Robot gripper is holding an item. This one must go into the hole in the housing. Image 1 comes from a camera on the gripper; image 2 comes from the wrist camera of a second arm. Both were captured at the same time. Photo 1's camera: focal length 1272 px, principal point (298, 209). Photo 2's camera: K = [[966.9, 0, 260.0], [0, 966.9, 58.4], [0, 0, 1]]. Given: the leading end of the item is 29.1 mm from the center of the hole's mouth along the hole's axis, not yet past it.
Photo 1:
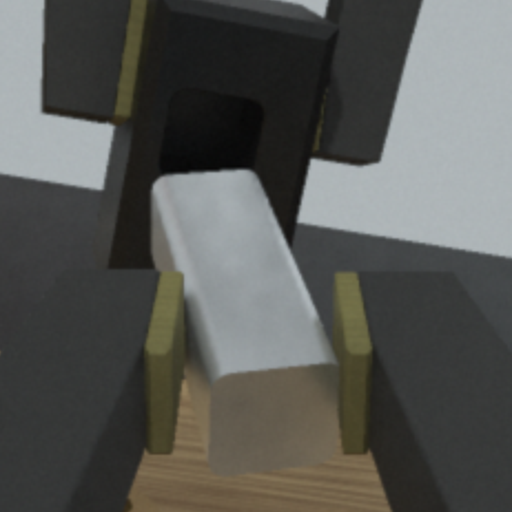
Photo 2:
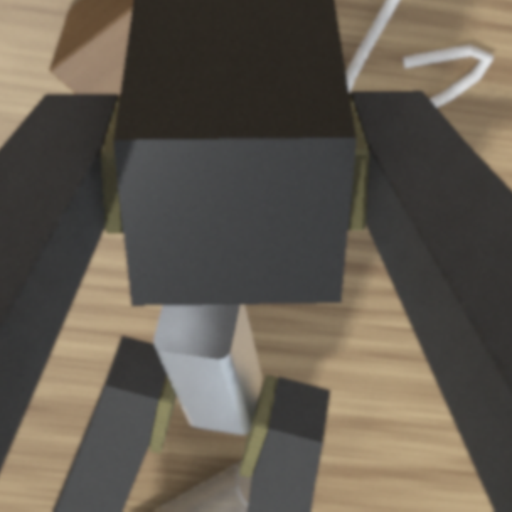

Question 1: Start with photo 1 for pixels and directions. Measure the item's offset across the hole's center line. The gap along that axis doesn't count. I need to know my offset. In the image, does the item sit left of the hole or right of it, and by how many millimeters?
Left of it, 4.8 mm
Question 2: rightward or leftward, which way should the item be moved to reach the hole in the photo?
rightward
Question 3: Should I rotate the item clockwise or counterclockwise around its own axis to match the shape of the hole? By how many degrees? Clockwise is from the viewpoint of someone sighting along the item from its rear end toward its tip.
12° clockwise
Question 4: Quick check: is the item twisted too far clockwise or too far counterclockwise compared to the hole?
counterclockwise
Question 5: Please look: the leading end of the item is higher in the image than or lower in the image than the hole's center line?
lower
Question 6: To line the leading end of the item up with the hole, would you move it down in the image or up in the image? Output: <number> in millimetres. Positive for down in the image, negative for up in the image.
-2.7
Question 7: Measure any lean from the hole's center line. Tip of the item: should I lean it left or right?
Right.
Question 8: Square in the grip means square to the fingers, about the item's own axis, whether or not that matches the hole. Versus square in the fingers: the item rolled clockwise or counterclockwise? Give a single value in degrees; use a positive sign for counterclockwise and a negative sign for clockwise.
-2
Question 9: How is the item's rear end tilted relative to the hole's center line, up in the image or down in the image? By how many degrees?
15° down
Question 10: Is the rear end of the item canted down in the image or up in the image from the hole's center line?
down
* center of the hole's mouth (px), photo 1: (212, 141)
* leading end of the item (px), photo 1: (205, 218)
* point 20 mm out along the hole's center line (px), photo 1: (233, 176)
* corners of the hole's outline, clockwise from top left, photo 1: (174, 87), (267, 103), (248, 193), (156, 179)
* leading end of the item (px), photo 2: (198, 317)
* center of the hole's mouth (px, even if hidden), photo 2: (221, 205)
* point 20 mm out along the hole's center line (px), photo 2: (223, 298)
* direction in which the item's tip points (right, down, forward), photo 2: [-0.09, -0.62, -0.78]
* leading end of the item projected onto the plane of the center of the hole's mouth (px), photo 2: (192, 187)
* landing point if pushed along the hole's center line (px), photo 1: (178, 161)
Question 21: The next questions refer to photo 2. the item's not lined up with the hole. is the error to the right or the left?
to the left
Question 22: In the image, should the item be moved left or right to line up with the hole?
Right
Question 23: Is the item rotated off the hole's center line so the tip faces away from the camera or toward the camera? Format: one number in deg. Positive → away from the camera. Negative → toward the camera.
-14
